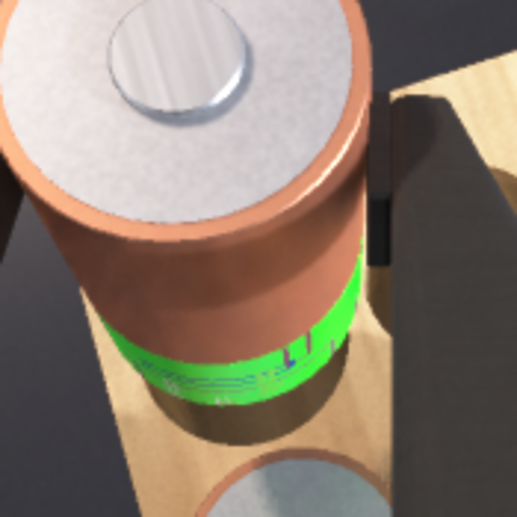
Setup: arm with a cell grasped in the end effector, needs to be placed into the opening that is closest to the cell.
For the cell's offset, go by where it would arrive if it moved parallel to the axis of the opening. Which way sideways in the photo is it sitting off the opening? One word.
right

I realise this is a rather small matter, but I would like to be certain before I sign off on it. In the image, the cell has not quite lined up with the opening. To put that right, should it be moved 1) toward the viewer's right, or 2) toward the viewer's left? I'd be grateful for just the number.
2

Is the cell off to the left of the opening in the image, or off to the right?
It's off to the right.

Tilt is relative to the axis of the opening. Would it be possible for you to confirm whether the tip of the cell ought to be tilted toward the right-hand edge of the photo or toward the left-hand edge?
It ought to be tilted toward the right-hand edge.

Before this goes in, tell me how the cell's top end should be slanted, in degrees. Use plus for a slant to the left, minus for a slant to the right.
+4°

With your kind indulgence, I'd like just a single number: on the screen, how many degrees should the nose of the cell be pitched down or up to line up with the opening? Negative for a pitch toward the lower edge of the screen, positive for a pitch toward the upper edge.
+5°
